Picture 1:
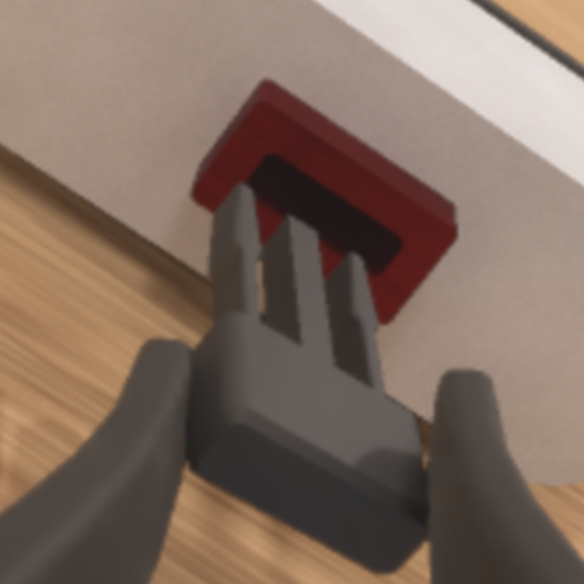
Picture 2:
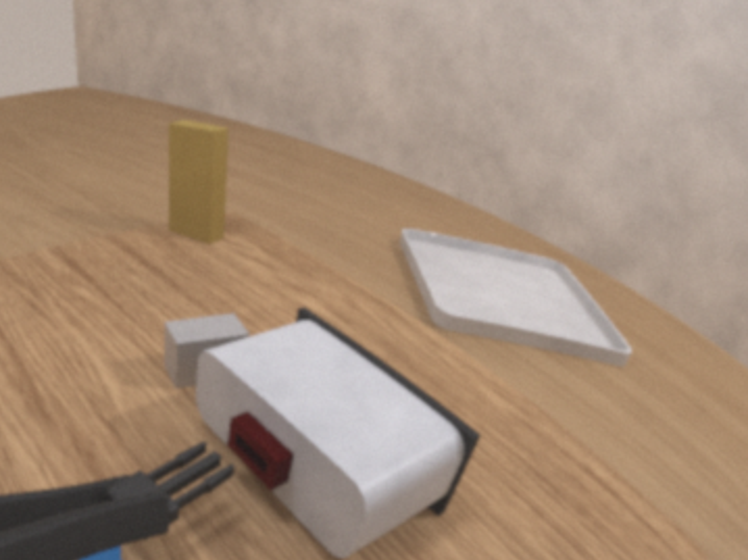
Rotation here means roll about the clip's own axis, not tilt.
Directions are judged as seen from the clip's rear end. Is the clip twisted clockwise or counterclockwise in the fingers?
Clockwise
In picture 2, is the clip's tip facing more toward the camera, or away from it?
Away
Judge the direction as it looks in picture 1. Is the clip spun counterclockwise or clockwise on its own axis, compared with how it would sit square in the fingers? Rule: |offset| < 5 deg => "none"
Clockwise
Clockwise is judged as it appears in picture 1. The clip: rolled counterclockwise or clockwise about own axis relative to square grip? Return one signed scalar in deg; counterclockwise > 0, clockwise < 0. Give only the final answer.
-32.1
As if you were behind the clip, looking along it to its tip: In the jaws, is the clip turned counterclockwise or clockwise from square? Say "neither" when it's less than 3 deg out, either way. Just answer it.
Clockwise
